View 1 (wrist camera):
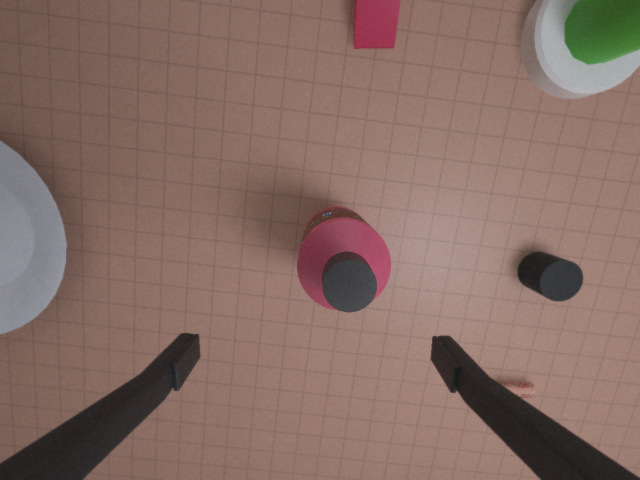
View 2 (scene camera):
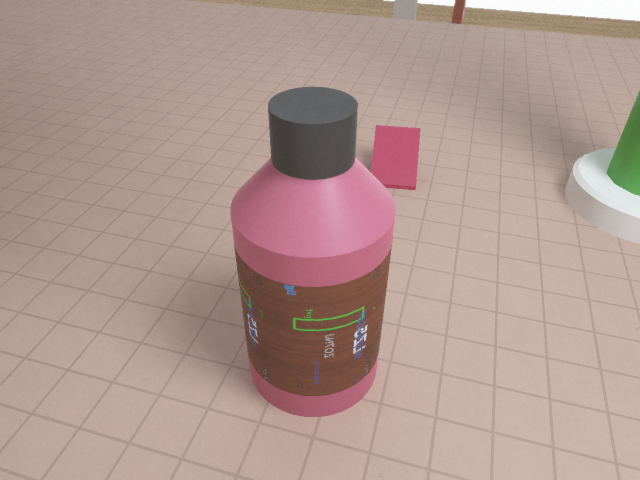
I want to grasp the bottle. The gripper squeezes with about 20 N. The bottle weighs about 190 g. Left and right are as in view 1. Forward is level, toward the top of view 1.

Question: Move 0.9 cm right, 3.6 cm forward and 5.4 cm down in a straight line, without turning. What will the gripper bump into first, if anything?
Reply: Nothing
